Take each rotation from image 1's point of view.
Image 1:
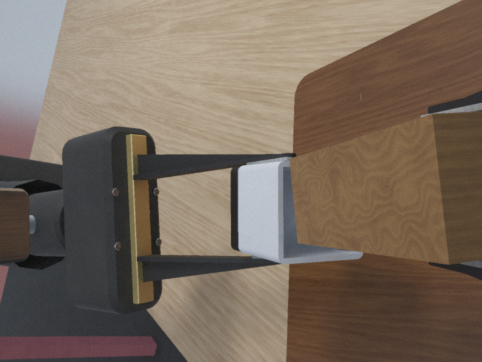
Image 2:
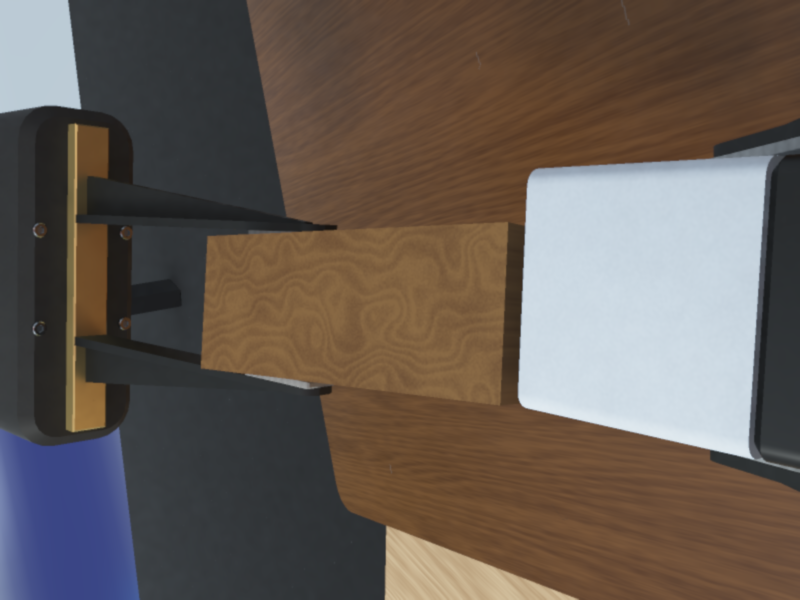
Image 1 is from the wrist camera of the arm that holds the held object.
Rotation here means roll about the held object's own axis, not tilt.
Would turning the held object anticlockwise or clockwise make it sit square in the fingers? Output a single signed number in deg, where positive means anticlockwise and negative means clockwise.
-5

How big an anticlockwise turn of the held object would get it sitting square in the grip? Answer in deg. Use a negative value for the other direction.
-5
